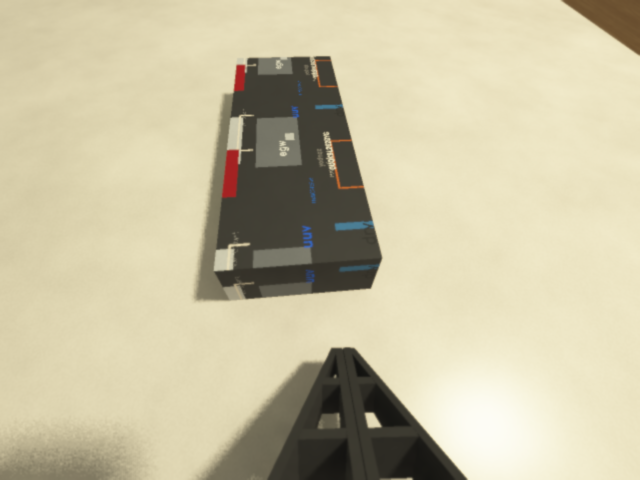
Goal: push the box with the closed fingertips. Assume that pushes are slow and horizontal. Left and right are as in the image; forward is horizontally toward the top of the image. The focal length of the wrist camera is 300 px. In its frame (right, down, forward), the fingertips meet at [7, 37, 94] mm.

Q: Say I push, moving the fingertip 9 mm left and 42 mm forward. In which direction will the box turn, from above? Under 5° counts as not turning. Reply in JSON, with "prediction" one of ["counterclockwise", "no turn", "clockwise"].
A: {"prediction": "no turn"}

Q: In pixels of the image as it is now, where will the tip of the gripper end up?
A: [314, 245]

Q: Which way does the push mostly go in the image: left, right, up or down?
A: up
